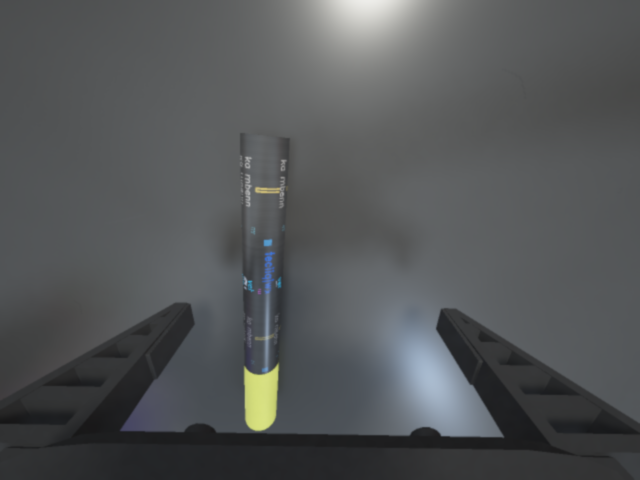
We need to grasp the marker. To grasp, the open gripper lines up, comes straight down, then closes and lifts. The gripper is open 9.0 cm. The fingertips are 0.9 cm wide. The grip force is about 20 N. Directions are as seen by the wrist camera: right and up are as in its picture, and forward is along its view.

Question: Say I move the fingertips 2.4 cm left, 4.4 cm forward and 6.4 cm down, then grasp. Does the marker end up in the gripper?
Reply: Yes.

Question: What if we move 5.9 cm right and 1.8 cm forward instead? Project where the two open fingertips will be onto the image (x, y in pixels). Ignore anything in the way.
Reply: [348, 301] and [552, 305]
